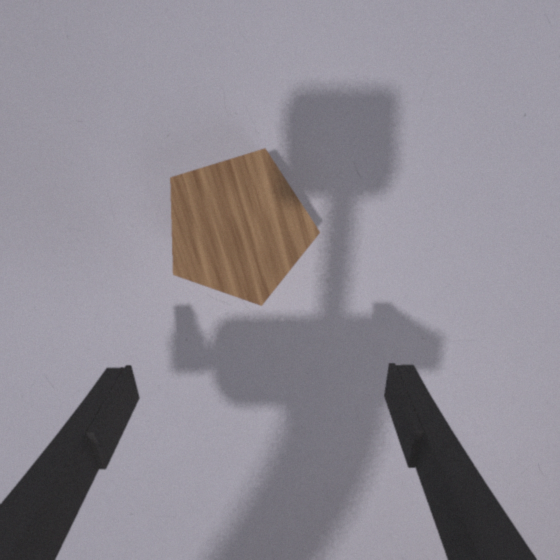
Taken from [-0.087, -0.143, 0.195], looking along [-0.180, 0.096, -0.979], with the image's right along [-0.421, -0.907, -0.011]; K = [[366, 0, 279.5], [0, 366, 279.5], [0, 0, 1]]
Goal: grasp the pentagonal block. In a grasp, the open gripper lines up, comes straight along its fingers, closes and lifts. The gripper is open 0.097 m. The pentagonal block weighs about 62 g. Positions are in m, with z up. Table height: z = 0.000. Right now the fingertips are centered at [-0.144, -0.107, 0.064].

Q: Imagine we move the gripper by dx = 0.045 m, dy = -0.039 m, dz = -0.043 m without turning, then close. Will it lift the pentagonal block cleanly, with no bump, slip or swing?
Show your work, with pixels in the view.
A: Open fingertips: [196, 226] and [402, 223]
Their height above the table: 0.020 m
Way in: a finger hits the pentagonal block at [187, 254].
Answer: No

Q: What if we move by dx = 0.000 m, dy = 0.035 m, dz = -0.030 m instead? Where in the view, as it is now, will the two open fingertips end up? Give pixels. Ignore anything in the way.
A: [97, 379] and [300, 377]

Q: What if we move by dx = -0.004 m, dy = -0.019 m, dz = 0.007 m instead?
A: [180, 379] and [445, 377]

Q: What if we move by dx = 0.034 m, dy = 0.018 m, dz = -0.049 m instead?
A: [110, 293] and [301, 291]

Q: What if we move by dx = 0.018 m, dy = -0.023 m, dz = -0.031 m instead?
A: [186, 297] and [399, 294]
